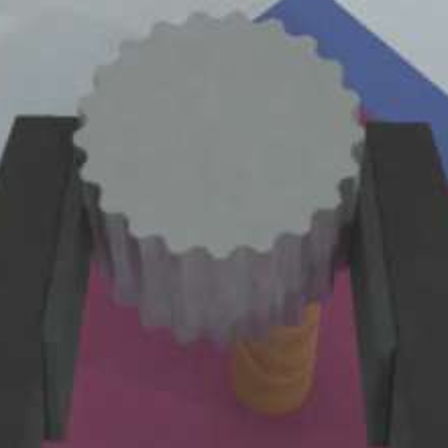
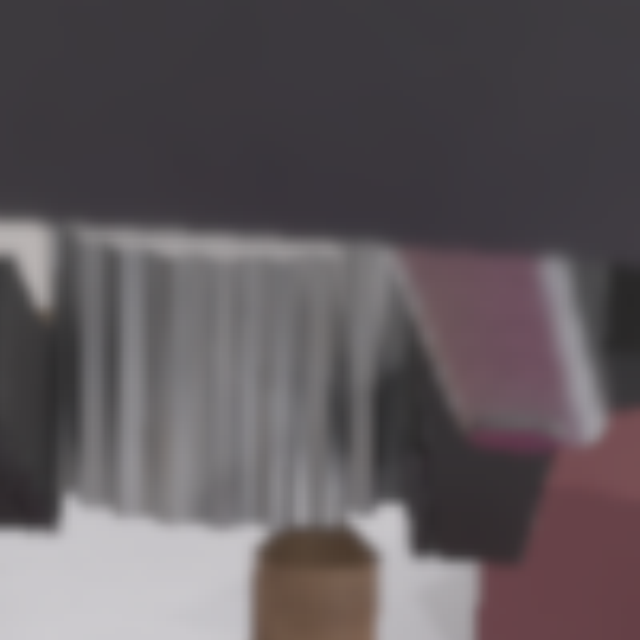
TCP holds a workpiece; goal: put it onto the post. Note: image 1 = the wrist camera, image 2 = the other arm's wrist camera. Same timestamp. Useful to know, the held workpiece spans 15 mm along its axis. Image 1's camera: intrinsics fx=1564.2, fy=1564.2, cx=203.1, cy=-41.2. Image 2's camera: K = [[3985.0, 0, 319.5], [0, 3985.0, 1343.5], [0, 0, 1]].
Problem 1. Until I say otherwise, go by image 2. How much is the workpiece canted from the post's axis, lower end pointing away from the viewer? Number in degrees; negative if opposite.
1.1
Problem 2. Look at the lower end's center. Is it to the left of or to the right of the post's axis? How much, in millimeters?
Left, 5 mm
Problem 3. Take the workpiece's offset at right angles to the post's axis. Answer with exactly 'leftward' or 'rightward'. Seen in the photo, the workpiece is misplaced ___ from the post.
leftward
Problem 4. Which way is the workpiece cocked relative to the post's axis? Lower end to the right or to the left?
Right
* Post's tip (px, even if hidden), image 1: (282,234)
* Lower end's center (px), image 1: (222,225)
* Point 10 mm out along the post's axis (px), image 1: (287,168)
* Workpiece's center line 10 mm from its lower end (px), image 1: (219,159)
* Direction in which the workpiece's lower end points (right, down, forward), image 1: [0.03, 0.62, 0.79]
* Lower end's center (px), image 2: (234,480)
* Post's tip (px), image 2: (318,524)
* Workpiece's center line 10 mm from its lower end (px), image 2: (236,302)
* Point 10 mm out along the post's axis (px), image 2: (327,348)
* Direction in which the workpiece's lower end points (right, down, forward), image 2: [-0.02, 0.89, 0.46]
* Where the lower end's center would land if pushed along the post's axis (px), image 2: (232,521)
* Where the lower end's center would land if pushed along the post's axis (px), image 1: (222,240)
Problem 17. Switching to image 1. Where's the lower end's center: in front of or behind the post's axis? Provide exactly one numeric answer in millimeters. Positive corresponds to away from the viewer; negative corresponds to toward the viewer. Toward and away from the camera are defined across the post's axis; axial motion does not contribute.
-1
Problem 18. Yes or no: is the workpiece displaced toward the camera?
Yes
